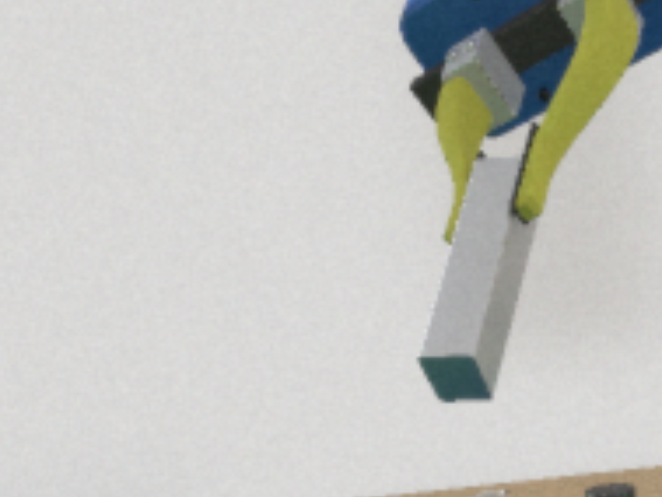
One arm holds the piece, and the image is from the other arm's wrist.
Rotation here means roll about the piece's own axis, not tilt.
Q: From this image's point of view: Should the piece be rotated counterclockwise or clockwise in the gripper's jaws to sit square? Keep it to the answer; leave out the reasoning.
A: Counterclockwise
